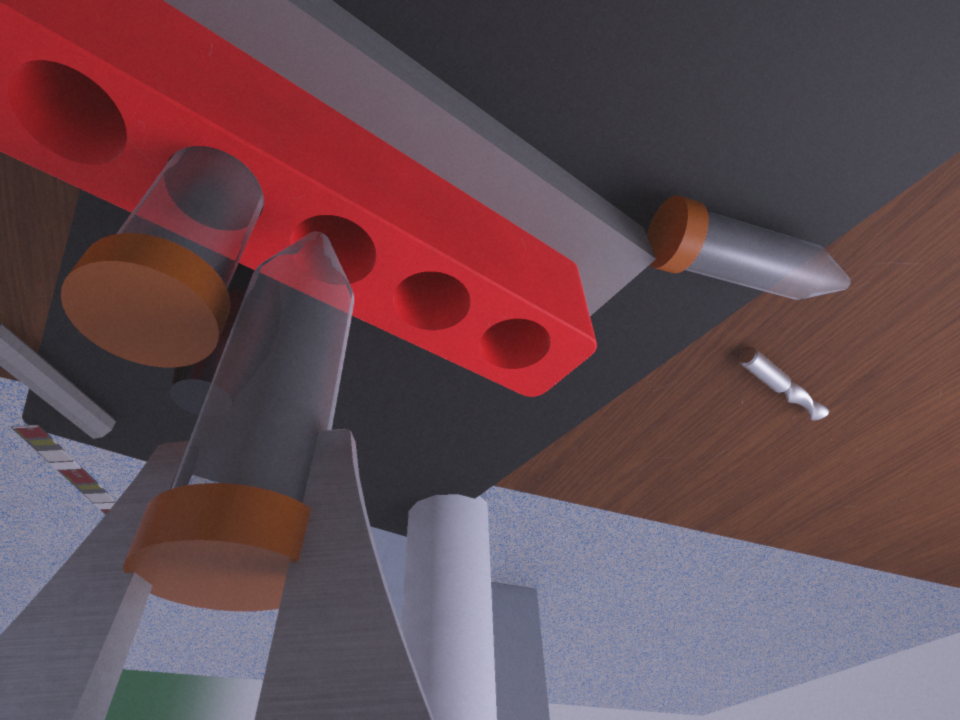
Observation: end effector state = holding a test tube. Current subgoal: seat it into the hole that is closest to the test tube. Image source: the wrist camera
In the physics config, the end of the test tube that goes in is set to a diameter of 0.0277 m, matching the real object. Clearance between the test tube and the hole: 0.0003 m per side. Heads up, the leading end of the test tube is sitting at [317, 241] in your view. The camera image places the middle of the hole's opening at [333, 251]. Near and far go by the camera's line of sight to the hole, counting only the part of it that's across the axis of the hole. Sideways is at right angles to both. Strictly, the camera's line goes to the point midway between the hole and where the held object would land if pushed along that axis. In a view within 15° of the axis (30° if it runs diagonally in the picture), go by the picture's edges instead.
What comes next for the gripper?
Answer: Move the test tube 5.5 mm to the right and 10.2 mm further from the camera. Then slide it straight in.
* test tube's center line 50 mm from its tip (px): [284, 362]
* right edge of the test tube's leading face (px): [329, 244]
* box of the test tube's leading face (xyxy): [306, 231, 329, 250]
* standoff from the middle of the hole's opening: 10.5 mm
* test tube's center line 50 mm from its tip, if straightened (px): [283, 359]
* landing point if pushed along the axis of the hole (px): [323, 221]
